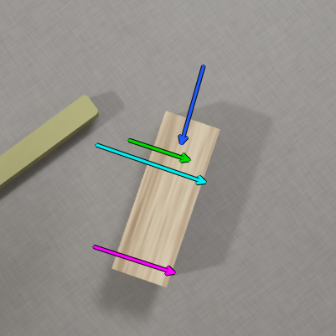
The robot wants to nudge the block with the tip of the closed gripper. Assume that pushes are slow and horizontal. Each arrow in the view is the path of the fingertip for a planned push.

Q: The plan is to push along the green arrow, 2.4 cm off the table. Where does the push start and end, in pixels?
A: From (129, 140) to (188, 159)

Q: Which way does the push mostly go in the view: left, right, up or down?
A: right

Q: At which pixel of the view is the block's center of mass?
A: (164, 197)

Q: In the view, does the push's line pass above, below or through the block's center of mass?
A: Above it

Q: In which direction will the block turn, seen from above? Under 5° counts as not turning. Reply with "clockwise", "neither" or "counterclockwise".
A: clockwise
